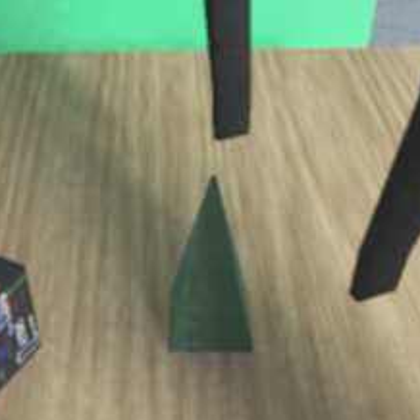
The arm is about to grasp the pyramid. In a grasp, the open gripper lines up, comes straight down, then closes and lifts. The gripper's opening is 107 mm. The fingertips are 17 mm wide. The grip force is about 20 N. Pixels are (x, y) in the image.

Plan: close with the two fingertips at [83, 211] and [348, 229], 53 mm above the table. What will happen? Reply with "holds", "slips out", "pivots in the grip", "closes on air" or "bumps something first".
holds
